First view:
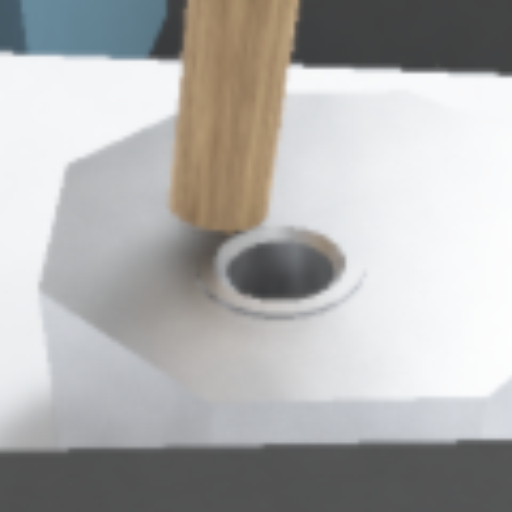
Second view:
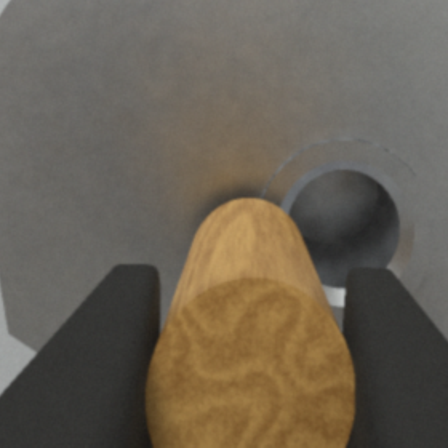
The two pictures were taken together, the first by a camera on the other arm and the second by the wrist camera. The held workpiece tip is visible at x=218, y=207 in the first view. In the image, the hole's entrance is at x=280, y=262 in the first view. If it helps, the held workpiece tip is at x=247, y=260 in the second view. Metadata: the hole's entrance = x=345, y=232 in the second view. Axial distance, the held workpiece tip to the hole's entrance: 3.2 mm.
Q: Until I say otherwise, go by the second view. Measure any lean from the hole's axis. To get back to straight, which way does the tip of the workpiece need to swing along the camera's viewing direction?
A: Toward the camera
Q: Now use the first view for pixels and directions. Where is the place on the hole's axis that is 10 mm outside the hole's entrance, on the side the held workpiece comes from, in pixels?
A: x=280, y=202
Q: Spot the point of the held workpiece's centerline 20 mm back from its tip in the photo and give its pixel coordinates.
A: x=233, y=80
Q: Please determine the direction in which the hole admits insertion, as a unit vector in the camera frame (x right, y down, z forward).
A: [0.00, 0.82, 0.57]
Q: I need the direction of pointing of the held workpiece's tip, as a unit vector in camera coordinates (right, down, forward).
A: [-0.14, 0.87, 0.48]
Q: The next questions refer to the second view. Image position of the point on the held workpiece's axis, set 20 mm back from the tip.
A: x=248, y=296
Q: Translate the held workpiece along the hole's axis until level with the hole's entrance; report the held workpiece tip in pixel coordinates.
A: x=247, y=251
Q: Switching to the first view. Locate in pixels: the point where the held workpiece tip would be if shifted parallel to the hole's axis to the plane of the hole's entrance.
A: x=219, y=225
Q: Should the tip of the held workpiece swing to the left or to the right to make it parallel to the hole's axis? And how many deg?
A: Right, 8°
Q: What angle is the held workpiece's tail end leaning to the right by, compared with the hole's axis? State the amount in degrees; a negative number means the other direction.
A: +8
